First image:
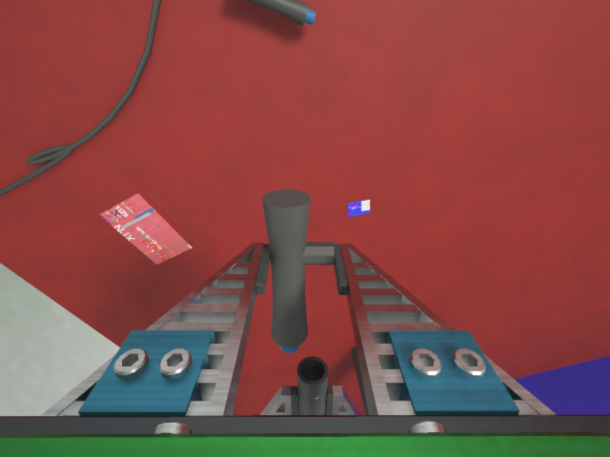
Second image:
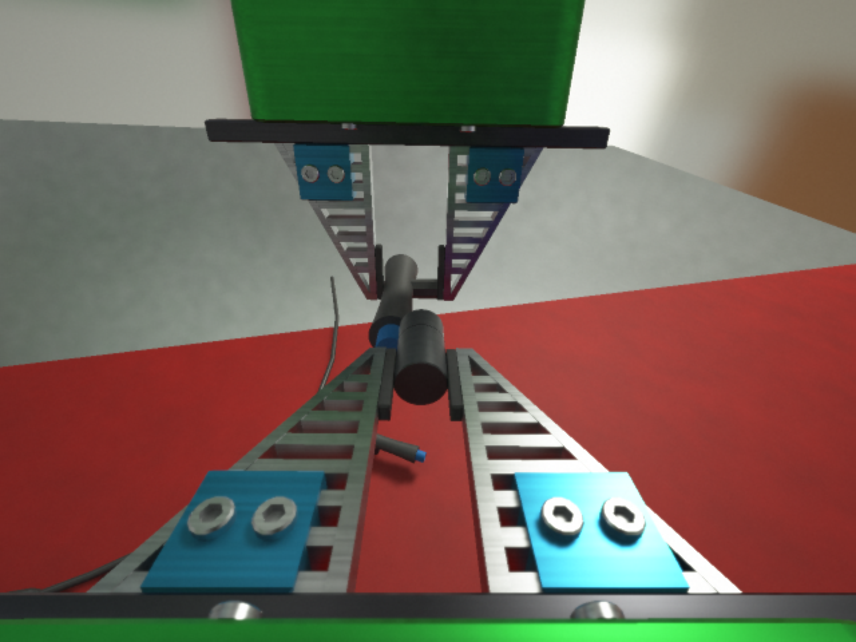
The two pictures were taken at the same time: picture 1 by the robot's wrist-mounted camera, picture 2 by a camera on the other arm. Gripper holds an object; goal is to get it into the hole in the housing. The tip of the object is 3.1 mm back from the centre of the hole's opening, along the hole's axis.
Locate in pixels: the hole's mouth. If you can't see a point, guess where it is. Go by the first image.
(312, 369)
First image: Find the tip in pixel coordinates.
(290, 344)
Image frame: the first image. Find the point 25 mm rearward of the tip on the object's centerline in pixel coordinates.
(288, 295)
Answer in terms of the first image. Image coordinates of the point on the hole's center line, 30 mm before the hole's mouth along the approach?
(314, 310)
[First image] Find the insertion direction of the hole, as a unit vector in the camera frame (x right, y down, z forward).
[-0.01, 0.88, 0.48]
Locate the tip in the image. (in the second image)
(390, 349)
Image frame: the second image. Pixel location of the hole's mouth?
(421, 328)
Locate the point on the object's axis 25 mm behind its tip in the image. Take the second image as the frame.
(395, 309)
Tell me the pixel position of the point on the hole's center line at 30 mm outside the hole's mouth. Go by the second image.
(421, 283)
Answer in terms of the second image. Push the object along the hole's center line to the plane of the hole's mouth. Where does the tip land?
(389, 355)
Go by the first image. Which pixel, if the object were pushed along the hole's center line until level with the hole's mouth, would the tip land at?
(290, 350)
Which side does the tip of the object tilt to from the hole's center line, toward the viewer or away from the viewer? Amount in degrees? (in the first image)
0°
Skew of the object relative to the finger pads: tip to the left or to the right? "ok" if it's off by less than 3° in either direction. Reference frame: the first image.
ok
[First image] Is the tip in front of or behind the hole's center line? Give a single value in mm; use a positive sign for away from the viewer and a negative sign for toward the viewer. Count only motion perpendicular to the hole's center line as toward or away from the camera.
8.6
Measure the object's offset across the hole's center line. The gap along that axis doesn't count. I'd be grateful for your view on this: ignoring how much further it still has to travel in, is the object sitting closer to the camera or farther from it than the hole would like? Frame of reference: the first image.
farther
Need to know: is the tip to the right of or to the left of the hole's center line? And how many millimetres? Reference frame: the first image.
8.7 mm left
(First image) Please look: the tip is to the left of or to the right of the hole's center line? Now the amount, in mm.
8.7 mm left
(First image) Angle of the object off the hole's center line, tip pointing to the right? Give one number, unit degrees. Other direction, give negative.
0
